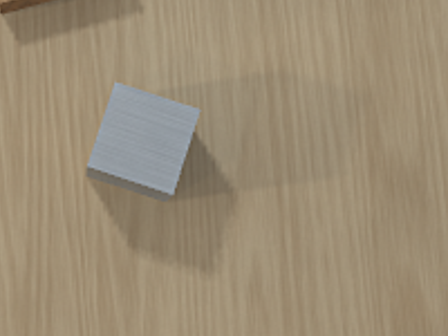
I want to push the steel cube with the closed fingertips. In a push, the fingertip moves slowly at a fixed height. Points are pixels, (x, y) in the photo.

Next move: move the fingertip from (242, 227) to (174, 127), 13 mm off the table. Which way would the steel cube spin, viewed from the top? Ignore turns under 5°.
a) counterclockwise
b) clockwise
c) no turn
a

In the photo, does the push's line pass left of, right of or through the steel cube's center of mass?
Right of it

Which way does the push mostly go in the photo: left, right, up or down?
up
